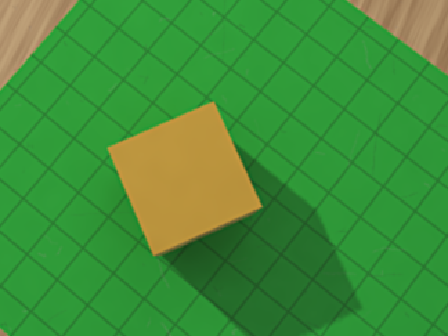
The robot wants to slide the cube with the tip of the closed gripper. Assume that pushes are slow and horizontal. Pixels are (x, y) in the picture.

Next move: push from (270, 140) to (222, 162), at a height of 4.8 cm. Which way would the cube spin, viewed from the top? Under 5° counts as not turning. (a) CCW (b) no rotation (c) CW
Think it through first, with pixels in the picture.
In the picture, it goes mostly left.
The center of mass is at (185, 183). Projected to the push's height, it's at (184, 178).
The push's line passes through the center of mass.
Pushing left, through the center of mass, slides it with almost no turn.
Answer: b
